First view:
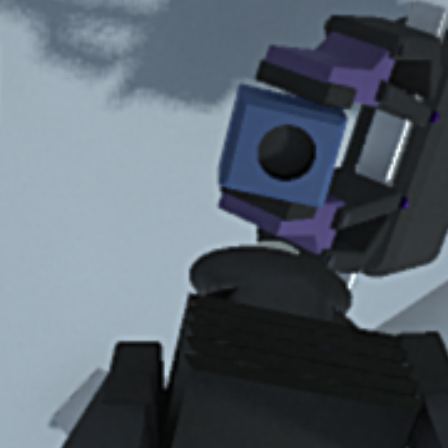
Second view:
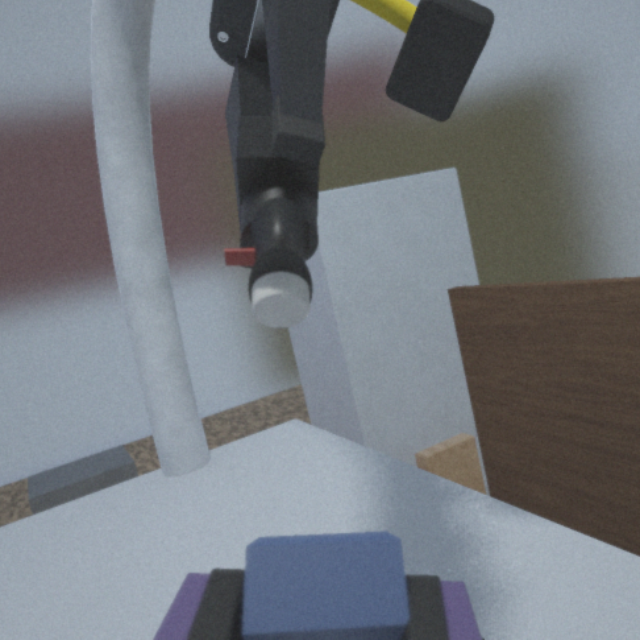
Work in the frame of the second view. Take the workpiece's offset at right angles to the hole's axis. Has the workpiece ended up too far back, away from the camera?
Yes

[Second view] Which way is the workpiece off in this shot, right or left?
It's off to the left.

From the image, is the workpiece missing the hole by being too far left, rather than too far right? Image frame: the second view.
Yes
